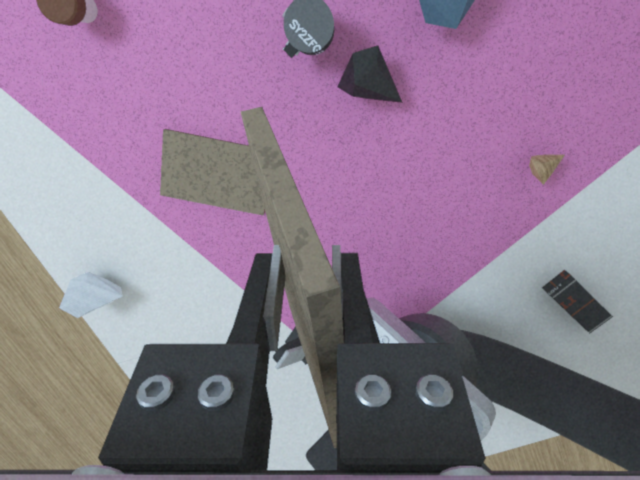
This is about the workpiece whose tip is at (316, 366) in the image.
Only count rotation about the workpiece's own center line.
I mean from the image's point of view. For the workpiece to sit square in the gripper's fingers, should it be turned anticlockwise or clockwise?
clockwise
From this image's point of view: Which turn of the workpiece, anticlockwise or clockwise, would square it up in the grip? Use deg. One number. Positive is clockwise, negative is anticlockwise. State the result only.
18
